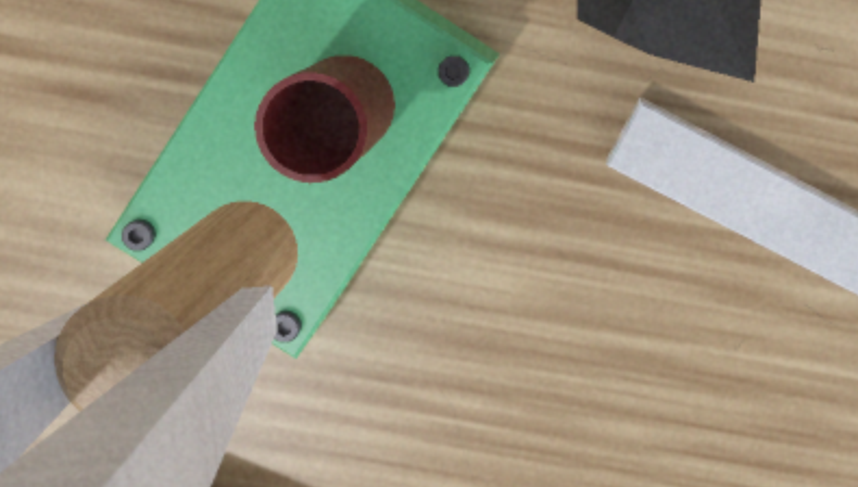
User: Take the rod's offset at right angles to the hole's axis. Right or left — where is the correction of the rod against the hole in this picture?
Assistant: Right

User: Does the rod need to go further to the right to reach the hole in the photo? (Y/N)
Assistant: Y

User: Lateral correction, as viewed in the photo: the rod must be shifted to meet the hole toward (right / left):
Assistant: Right

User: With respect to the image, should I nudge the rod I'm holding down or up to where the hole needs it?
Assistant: up

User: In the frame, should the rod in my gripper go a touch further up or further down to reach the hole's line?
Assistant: up

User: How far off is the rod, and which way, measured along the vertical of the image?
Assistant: 15.0 mm toward the bottom
